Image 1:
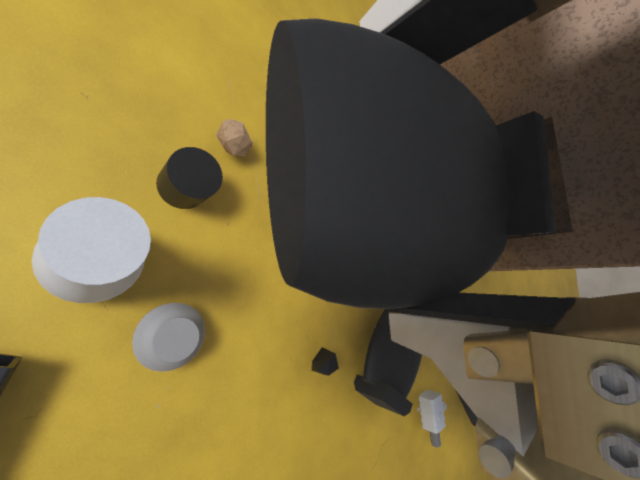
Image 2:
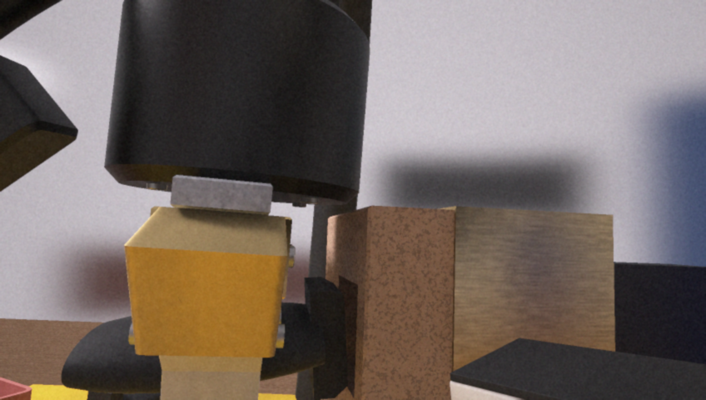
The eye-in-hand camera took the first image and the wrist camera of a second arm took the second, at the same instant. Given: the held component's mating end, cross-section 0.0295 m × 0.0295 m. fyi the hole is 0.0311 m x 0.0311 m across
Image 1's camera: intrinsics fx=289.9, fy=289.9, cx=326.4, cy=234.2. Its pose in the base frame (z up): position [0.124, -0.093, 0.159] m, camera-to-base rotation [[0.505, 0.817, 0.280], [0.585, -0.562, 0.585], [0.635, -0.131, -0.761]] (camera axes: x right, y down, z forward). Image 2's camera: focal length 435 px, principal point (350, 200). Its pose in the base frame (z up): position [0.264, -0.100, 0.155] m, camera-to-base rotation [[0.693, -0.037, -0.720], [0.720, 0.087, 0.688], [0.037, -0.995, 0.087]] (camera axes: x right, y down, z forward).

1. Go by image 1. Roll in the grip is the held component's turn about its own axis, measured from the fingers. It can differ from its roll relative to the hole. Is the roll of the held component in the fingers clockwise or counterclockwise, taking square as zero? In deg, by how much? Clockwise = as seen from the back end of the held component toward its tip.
0°

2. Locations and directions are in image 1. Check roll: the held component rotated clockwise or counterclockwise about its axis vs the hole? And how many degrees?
clockwise, 2°

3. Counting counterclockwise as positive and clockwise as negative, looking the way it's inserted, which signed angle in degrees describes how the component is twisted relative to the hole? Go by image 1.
-2°

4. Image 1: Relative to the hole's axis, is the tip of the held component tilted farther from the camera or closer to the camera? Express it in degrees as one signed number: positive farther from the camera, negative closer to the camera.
-6

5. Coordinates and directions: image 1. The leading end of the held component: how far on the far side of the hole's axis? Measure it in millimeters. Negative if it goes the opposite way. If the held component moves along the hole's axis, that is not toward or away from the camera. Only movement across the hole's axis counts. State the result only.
0
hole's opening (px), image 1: (498, 188)
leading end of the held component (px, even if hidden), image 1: (495, 187)
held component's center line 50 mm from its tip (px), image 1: (374, 166)
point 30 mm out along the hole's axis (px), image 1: (449, 179)
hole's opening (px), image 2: (345, 329)
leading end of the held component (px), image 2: (340, 329)
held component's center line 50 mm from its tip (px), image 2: (172, 343)
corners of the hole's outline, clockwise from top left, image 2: (339, 275), (358, 284), (354, 399), (335, 366)
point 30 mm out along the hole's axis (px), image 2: (247, 330)
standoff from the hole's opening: 2 mm
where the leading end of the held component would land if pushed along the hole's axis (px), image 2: (345, 329)
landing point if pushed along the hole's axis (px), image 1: (498, 188)

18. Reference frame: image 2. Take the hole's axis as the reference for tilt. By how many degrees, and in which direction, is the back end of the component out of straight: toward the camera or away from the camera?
3°, away from the camera
